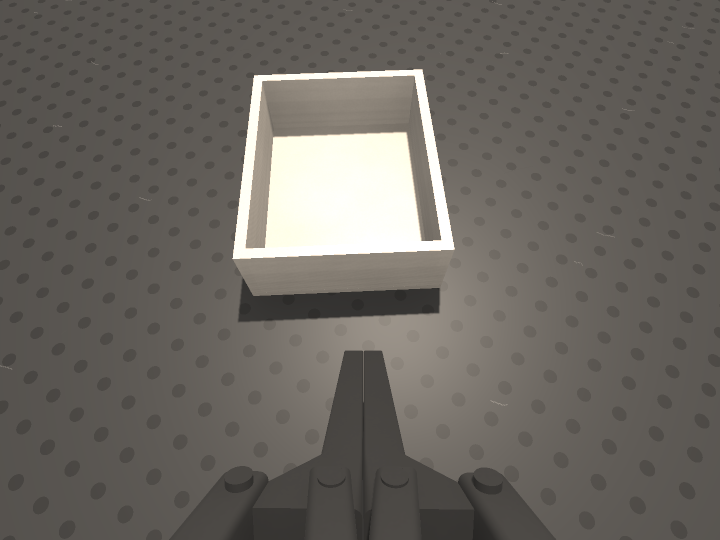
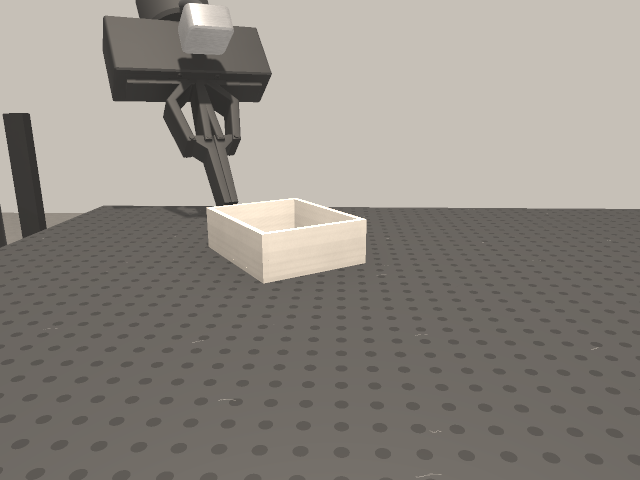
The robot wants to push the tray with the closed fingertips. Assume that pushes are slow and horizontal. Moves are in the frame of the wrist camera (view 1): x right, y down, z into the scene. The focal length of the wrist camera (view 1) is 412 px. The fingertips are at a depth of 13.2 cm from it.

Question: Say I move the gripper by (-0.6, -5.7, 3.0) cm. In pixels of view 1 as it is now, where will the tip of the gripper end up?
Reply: (346, 219)

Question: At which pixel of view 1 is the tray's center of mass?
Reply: (342, 182)

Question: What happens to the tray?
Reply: It slides along with almost no turn.

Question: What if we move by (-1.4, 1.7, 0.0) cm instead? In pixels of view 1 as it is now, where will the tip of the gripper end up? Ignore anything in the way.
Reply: (319, 438)

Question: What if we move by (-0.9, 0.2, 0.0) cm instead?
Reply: (335, 391)
